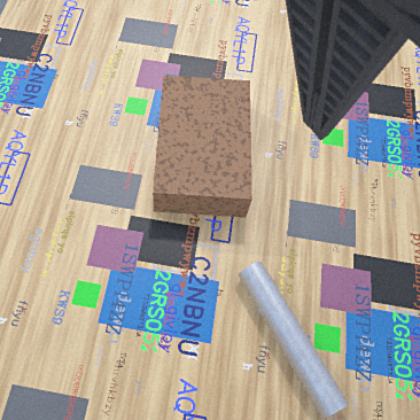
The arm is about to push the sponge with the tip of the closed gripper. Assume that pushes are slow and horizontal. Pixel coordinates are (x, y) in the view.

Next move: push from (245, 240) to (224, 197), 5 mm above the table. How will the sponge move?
It slides along with almost no turn.
